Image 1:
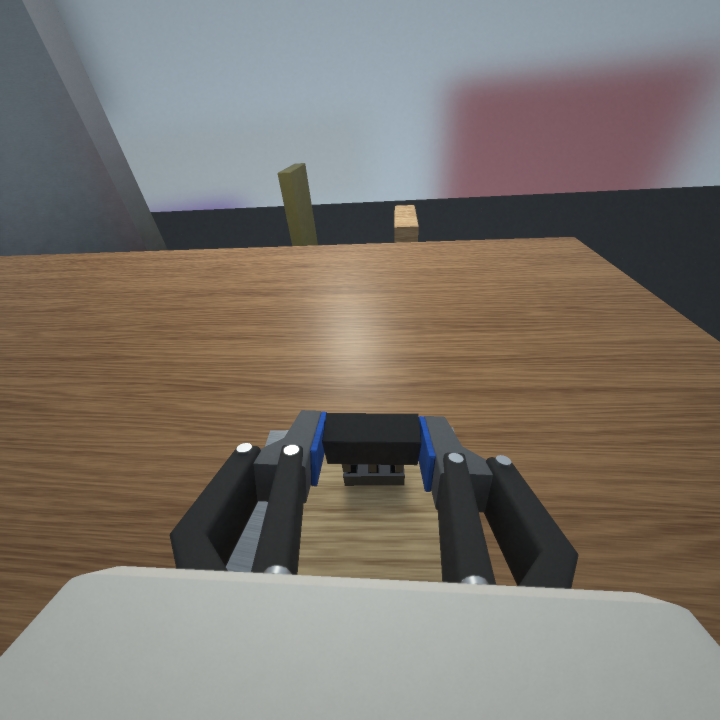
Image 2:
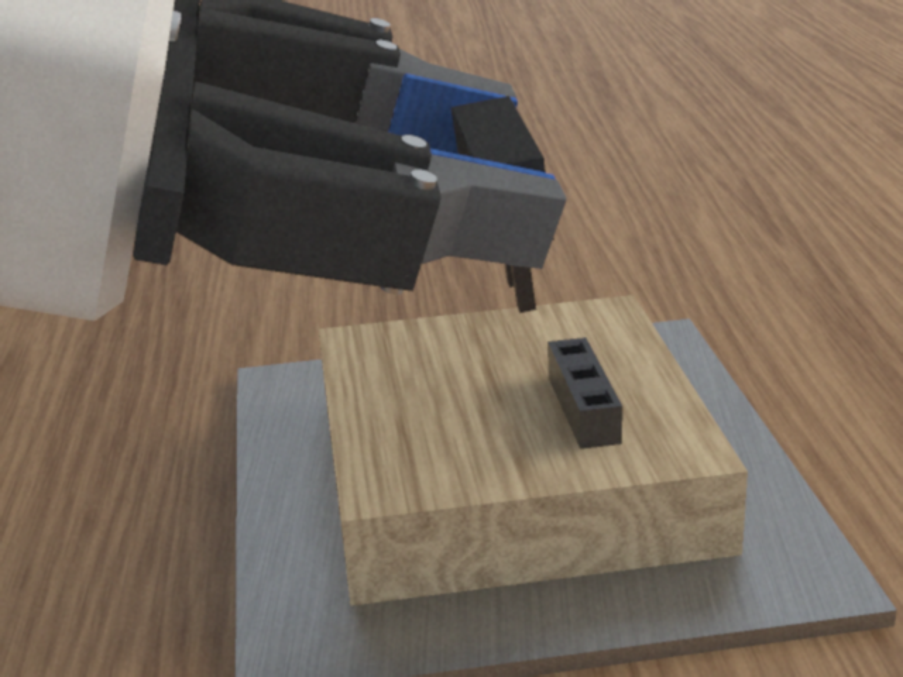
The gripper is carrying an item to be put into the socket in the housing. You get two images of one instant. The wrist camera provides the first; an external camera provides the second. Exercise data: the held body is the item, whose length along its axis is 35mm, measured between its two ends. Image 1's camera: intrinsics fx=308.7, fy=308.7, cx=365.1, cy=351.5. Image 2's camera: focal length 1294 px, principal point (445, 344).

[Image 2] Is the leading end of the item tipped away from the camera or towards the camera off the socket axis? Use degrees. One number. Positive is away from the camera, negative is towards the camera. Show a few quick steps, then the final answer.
If it were straight, the item would be seen about 65° from end-on
It's seen about 63° from end-on
Its tail end leans 65 - 63 = 2° towards the camera, so its leading end points away from the camera
So: 2
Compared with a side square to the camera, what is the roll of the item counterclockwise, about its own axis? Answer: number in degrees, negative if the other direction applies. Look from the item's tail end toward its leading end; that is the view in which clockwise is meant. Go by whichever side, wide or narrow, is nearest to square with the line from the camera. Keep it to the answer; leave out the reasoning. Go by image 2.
7
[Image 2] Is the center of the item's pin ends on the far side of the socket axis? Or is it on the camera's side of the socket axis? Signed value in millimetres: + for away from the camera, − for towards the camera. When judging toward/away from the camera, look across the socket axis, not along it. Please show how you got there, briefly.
Image 2: leading end at (516, 282), socket at (583, 372)
Image 1: leading end at (372, 468), socket at (373, 468)
Let g be the gap along the axis, d the offset away from image 2's camera, and s the offset to the right in image 2
s ≈ -14.5 mm
In image 2 it looks 19.3 mm out along the axis: 0.88 g + 0.48 d + 0.01 s = 19.3
In image 1 it looks -0.4 mm across the axis (right is positive): -0.96 d + 0.28 s = -0.4
Solving: g = 24.2 mm, d = -3.8 mm
So: -3.8
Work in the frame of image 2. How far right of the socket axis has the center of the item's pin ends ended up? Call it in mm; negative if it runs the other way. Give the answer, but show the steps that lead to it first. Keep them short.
Leading end at (516, 282), socket at (583, 372)
Gap along the axis ≈ 24.2 mm
Pushed straight in, it lands at (518, 380)
Its miss has a component of 64.5 px left
Scale that way ≈ 4.46 px/mm
Offset = 64.5 / 4.46 = 14.5 mm
So: -14.5
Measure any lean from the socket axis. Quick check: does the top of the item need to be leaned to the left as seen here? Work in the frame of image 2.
No.
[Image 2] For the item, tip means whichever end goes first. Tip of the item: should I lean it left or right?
Left.
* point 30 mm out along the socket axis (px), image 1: (371, 434)
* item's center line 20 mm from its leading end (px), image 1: (372, 446)
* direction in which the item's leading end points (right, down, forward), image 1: [0.03, 0.72, 0.70]
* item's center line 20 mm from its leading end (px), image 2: (504, 198)
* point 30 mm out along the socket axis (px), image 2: (582, 249)
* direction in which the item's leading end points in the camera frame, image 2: [0.15, 0.86, 0.50]
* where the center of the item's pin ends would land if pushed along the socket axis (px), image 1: (375, 494)
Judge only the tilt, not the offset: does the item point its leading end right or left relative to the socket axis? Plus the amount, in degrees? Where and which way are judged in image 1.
1° left
